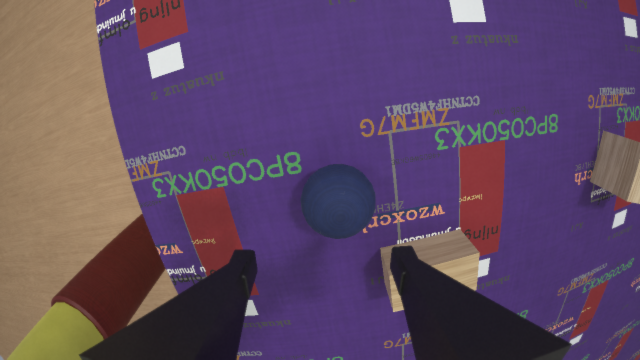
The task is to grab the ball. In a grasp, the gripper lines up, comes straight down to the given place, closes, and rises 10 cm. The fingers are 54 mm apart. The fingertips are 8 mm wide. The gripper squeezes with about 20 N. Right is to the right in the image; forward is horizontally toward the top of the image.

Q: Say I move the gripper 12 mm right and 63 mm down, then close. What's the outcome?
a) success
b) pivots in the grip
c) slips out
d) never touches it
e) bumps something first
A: a

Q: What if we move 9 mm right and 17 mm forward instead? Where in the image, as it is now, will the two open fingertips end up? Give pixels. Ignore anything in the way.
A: (274, 225) and (416, 221)

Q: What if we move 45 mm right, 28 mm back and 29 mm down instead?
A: (355, 274) and (450, 267)

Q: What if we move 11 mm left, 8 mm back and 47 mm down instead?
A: (253, 224) and (351, 222)

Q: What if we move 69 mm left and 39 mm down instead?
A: (154, 214) and (242, 215)

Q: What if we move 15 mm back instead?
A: (260, 288) and (386, 286)

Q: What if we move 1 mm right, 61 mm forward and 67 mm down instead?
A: (275, 95) and (373, 93)

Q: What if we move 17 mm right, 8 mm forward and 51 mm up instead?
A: (284, 347) and (486, 328)
